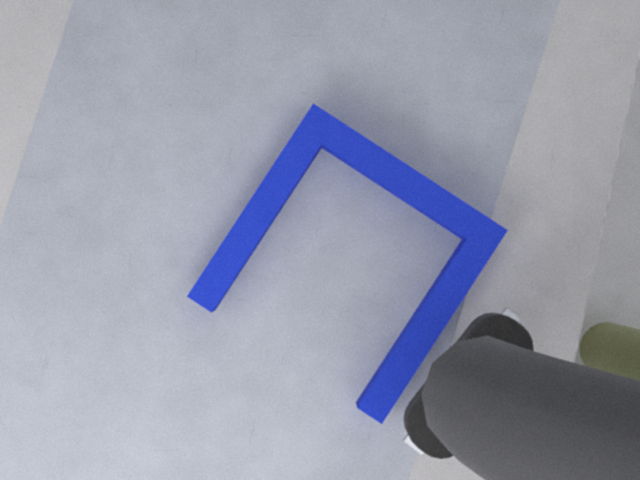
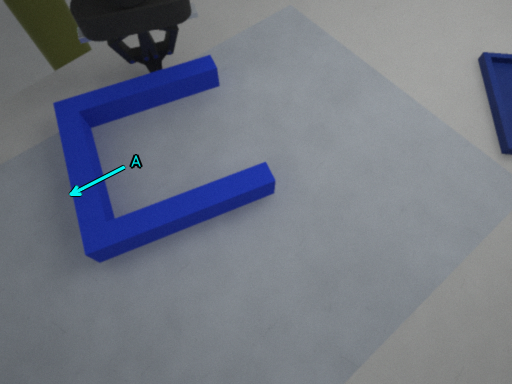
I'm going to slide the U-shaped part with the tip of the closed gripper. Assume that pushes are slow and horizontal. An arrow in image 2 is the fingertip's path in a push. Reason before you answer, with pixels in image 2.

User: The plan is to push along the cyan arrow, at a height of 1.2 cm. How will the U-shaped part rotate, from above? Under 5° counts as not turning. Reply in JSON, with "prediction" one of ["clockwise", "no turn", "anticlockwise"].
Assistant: Center of mass: (141, 154)
Path: (123, 167) to (71, 194)
Looking along the push, its line passes 0.3 cm left of the center of mass.
That leaves almost no lever to turn it.
Answer: {"prediction": "no turn"}
